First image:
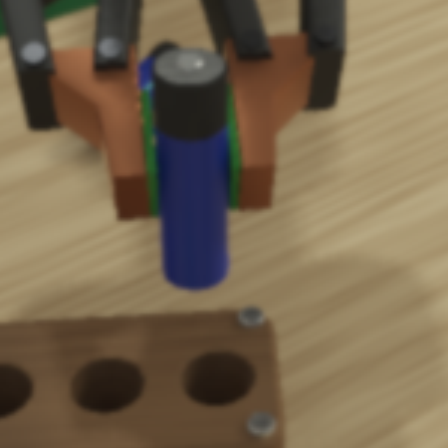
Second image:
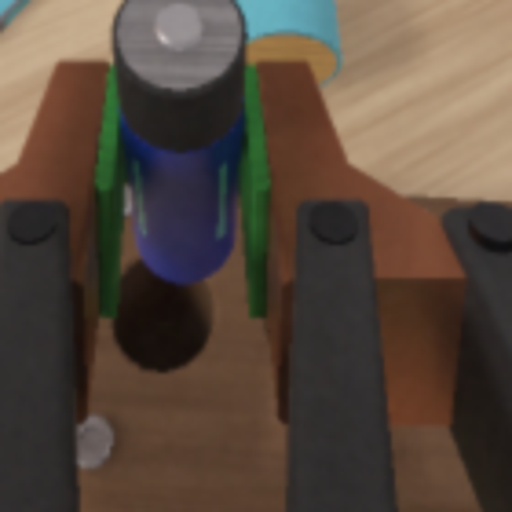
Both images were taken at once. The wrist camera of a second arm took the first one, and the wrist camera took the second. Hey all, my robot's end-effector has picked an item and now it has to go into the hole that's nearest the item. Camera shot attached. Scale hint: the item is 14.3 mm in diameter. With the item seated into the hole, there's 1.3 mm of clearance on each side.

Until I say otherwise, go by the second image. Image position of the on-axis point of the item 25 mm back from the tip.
(182, 142)

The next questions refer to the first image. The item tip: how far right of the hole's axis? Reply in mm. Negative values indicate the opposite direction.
-3.3

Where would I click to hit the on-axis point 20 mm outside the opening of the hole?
(213, 315)

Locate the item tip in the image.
(195, 269)

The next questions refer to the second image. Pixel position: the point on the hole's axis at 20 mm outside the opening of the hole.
(162, 256)

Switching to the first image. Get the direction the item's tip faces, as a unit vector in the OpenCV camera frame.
[-0.02, 0.76, 0.65]

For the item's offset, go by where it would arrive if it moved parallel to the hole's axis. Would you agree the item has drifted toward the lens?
No

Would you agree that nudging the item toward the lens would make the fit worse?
No

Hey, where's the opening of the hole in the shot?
(217, 376)

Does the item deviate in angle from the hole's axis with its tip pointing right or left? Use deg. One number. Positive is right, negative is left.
-1

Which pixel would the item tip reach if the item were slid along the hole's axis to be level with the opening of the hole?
(202, 374)

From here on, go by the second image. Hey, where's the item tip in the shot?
(185, 226)

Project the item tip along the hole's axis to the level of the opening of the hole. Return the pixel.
(182, 316)

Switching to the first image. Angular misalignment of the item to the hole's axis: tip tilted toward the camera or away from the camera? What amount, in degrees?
2° toward

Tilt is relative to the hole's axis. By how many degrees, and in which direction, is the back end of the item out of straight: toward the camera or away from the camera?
2°, away from the camera

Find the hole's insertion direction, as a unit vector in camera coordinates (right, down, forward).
[0.01, 0.73, 0.68]

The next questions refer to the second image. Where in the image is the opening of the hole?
(162, 308)

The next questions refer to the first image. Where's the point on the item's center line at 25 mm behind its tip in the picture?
(192, 174)

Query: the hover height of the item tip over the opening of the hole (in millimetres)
33.0
